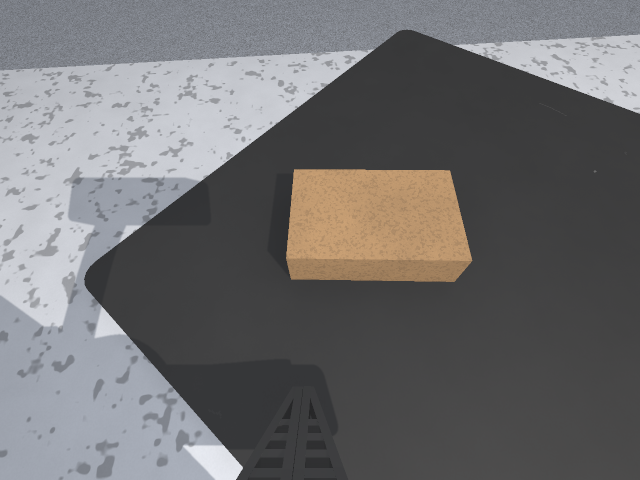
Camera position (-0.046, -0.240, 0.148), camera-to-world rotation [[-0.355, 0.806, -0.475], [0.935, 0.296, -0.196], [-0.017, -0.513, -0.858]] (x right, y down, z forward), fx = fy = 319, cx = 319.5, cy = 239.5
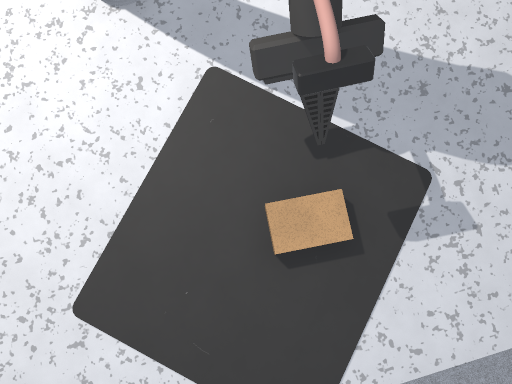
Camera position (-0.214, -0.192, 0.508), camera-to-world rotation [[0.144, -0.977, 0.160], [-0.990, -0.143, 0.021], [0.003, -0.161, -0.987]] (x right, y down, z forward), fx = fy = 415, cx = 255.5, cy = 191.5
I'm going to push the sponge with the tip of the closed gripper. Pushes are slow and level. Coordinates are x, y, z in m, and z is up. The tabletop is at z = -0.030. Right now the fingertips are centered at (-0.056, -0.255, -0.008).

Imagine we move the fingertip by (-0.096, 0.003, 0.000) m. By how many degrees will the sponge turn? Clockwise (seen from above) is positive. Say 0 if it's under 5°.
0

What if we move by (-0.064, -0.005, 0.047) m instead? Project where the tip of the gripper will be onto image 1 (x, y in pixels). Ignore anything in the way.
(344, 216)

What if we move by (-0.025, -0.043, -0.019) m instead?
(251, 320)

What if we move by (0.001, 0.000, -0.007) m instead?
(303, 396)

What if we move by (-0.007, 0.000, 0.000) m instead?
(309, 376)

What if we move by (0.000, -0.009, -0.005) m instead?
(285, 385)

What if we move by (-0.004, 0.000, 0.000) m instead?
(306, 383)
